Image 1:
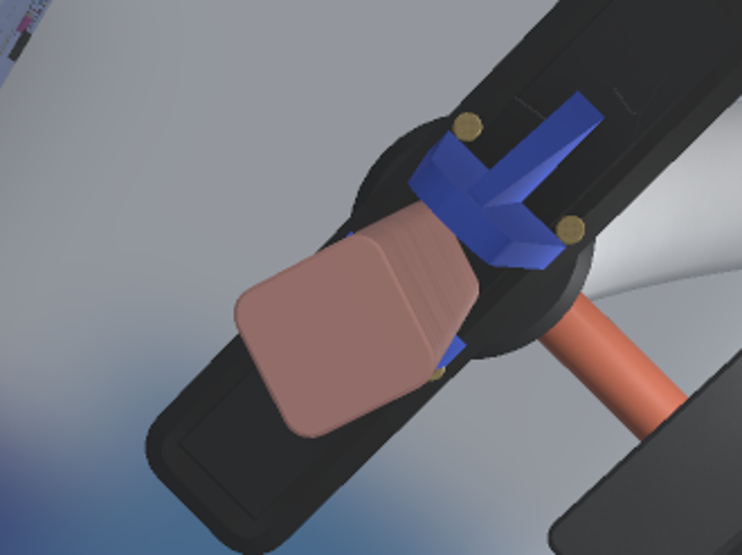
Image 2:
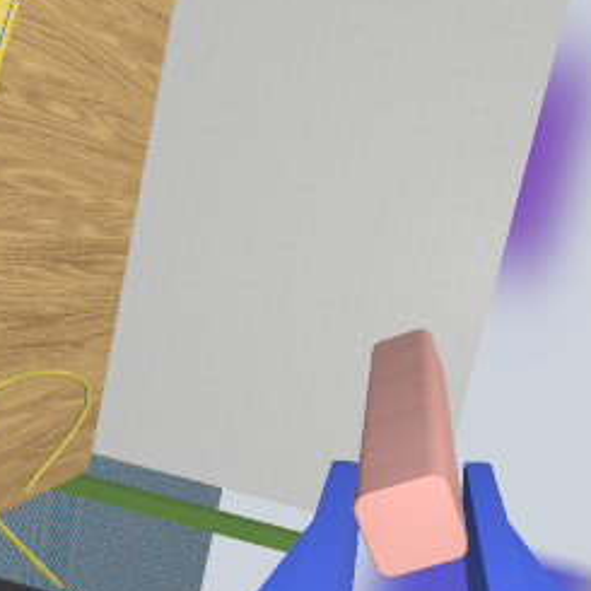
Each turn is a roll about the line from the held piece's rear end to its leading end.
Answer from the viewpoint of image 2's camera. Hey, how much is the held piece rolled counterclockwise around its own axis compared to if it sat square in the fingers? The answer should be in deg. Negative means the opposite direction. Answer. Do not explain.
18
